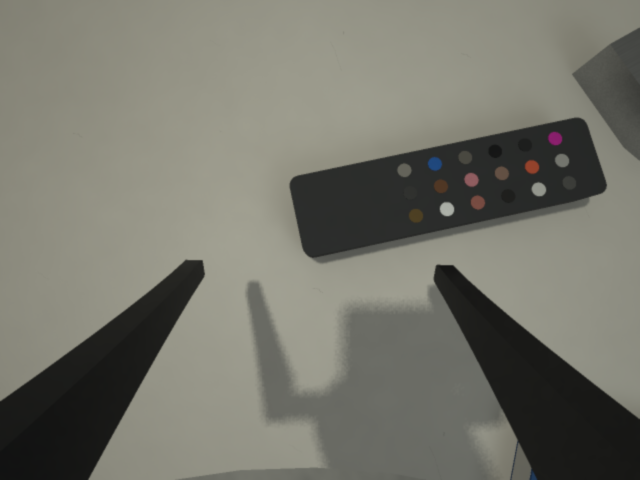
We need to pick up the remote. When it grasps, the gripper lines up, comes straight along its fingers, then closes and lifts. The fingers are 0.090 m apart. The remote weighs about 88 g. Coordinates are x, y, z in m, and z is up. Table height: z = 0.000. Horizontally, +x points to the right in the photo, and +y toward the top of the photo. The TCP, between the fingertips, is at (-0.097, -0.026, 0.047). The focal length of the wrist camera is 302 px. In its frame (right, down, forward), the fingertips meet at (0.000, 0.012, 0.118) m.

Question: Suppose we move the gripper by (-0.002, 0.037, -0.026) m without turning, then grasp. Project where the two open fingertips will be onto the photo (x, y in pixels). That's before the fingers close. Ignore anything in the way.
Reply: (223, 192) and (407, 196)

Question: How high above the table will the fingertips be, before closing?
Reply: 0.021 m

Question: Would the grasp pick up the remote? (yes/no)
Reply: no

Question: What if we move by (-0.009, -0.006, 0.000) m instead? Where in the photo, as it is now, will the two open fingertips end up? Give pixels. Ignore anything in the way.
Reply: (178, 283) and (410, 287)

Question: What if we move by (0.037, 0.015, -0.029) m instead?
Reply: (302, 238) and (486, 242)
